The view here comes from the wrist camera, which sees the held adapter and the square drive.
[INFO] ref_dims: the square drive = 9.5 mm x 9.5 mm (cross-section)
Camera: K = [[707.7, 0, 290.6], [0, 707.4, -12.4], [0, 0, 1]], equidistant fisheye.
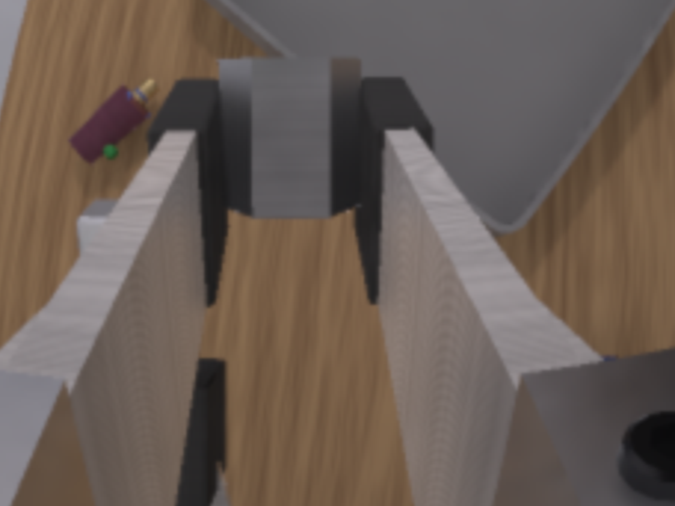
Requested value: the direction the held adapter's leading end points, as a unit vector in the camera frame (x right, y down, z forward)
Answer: [0.01, 0.99, -0.12]
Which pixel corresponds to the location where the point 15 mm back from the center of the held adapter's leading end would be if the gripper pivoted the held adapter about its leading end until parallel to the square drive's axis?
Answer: (290, 110)
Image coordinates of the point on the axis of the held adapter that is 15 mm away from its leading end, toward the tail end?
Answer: (290, 107)
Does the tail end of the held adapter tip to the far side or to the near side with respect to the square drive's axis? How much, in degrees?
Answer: 10 degrees to the far side
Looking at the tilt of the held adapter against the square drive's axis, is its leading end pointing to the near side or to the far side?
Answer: Near side
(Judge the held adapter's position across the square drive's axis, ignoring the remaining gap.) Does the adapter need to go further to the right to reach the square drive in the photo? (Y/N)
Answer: N
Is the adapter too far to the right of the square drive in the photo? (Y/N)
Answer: Y
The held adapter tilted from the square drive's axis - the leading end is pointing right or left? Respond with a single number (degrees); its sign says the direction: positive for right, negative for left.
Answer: -2
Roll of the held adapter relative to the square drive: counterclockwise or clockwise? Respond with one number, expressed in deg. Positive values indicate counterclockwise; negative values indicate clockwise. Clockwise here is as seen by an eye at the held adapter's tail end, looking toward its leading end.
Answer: 2
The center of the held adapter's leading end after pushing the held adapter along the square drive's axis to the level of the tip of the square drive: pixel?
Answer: (291, 226)
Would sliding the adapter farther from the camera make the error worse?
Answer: No
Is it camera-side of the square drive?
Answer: Yes.
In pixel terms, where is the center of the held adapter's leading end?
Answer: (290, 207)
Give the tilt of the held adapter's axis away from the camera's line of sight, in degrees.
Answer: 79
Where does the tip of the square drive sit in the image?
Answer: (111, 208)
